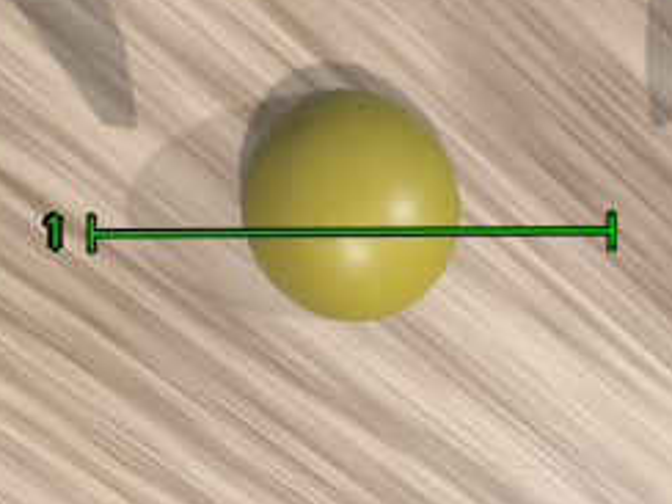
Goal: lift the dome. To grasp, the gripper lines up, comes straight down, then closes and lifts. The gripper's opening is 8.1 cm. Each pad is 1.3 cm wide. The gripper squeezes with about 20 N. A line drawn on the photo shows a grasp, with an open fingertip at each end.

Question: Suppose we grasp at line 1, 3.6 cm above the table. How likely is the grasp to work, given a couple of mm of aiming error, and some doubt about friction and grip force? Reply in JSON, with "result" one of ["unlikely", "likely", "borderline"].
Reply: {"result": "unlikely"}
